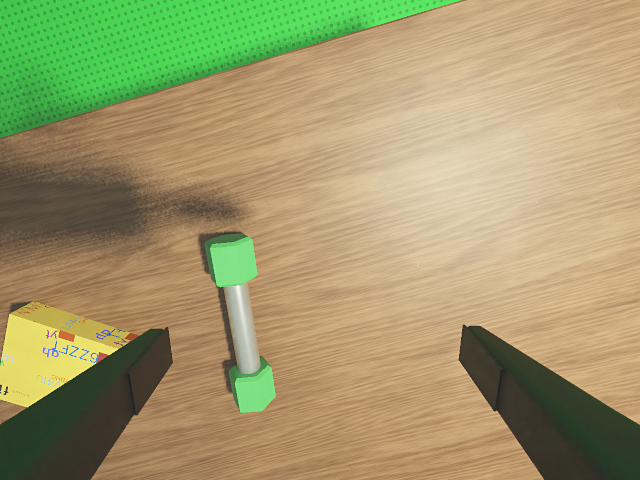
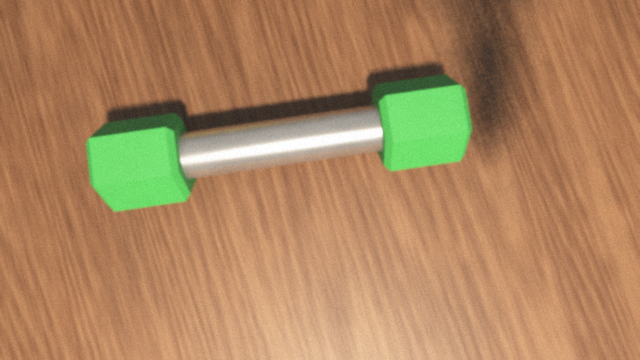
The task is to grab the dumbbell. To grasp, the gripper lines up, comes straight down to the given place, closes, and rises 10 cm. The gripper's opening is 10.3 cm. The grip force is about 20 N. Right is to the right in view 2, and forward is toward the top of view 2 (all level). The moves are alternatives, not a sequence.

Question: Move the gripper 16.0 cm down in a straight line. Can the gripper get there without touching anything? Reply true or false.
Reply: true

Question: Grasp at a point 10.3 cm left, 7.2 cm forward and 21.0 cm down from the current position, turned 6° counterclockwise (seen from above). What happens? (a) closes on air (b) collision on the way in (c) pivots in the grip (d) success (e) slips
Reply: d

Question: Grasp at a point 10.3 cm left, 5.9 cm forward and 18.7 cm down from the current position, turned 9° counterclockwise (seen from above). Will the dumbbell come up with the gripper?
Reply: No

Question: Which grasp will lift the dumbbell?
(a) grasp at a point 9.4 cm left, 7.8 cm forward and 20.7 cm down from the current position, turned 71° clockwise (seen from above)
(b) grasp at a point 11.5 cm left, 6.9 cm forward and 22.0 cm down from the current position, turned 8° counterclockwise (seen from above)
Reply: (b)

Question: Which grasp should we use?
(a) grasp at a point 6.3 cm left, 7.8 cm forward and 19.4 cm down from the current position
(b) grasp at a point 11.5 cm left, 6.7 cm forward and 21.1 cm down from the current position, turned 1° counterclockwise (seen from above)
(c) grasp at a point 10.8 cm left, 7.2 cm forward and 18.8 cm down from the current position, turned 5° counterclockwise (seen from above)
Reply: (b)

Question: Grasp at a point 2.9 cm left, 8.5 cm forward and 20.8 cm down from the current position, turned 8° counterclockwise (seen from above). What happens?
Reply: It swings in the fingers, since they grip too far from its center of mass.

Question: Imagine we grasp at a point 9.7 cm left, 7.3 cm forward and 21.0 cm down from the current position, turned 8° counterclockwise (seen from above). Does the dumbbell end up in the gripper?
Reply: Yes

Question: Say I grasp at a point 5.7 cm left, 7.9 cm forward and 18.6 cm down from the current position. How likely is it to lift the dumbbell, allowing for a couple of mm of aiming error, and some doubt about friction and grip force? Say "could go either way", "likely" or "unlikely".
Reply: unlikely

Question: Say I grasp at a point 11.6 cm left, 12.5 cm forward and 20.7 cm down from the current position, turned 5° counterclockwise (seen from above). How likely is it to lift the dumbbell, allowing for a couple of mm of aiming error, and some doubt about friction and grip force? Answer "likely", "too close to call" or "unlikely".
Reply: unlikely

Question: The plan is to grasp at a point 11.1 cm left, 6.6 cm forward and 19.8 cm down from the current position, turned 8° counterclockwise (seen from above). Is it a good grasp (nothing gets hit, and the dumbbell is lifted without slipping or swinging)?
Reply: No

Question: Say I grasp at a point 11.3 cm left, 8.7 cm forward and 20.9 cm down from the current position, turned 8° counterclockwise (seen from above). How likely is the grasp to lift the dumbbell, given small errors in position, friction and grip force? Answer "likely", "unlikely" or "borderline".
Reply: likely
